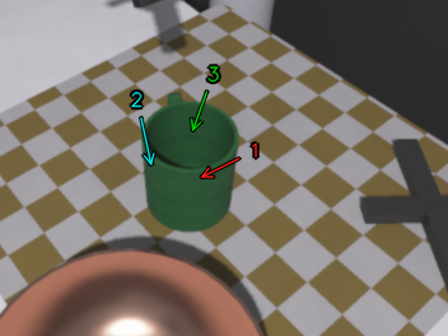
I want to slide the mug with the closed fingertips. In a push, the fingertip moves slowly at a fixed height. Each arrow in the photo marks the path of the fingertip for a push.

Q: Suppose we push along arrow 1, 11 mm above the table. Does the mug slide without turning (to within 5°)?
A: Yes

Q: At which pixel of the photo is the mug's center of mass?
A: (187, 167)

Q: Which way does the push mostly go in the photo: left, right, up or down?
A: left

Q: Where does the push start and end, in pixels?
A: From (239, 158) to (202, 176)
